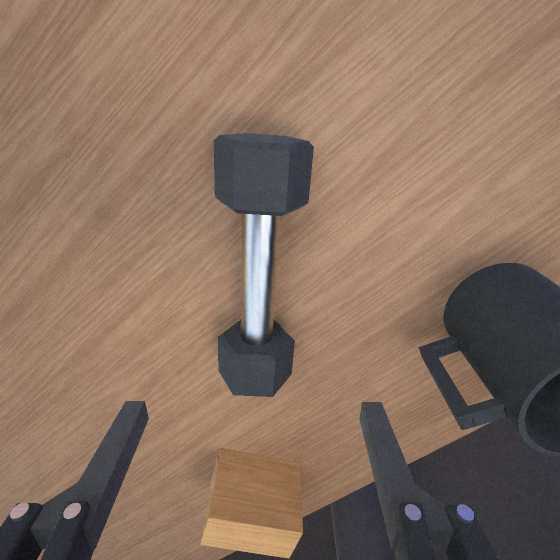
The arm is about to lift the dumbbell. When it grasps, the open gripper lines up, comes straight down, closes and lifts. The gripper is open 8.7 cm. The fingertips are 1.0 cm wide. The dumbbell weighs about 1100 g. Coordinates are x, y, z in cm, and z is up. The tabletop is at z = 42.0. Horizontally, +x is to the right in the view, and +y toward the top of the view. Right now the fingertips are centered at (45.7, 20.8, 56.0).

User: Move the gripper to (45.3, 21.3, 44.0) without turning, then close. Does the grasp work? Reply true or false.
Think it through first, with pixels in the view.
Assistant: Open fingertips: (197, 271) and (321, 272)
Their height above the table: 2.0 cm
Way in: clear.
The fingers overlap it by 1.7 cm from their tips.
Width at the pads: 2.4 cm
Once gripped, the pads press on it head-on.
Weight: about 1100 g
Center of mass: (258, 276), 0.1 cm horizontally from the middle of where it's gripped
The pads can hold that.
Answer: true

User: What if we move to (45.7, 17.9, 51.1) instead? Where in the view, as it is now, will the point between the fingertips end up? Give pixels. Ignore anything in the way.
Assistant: (261, 380)

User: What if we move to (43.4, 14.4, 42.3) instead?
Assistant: (240, 339)
